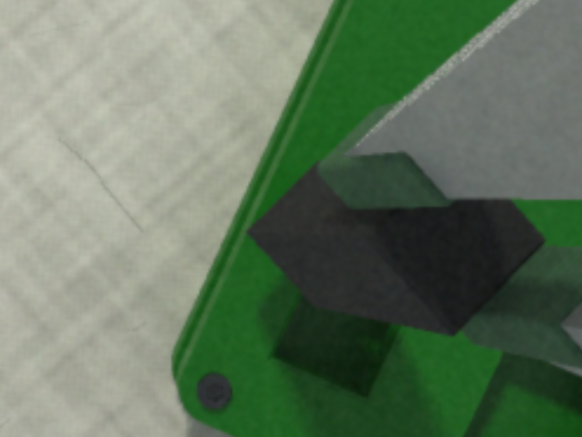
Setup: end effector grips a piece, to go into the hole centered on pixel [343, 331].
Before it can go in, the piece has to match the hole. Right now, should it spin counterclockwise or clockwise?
counterclockwise
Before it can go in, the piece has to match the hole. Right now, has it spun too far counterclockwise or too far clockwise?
clockwise
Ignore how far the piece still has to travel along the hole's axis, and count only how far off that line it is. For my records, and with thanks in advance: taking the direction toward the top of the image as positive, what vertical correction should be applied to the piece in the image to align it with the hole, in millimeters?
-16.7 mm
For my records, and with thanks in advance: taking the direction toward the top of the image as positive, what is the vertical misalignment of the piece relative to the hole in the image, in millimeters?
+16.7 mm
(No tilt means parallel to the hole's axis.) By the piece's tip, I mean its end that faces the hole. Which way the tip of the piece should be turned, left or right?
It should be turned to the right.
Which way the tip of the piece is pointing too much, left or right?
It points too much to the left.
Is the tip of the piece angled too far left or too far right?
Too far left
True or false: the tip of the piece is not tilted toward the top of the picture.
True
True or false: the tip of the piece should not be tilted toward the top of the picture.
False
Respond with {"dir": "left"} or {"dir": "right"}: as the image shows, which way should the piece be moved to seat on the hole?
{"dir": "right"}
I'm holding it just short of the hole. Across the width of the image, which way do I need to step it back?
To the right.
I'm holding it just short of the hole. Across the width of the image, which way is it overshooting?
To the left.
